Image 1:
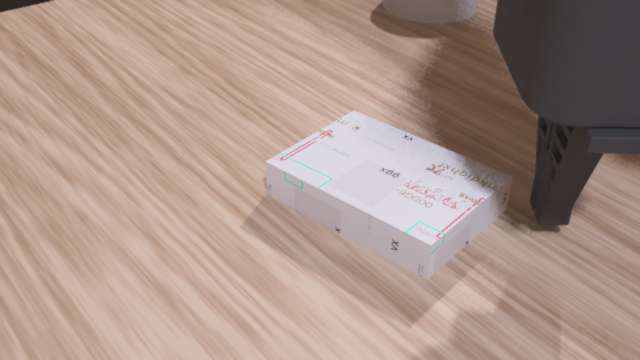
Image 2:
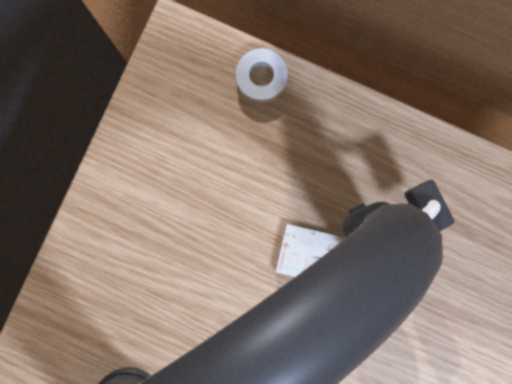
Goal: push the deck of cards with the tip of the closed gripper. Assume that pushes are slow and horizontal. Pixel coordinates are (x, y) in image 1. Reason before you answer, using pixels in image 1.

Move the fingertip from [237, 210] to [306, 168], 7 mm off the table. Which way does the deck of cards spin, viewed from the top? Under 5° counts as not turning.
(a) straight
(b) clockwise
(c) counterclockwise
Center of mass: [386, 185]
Looking along the push, its line passes 36 mm left of the center of mass.
Pushing on the left turns it clockwise.
Answer: b
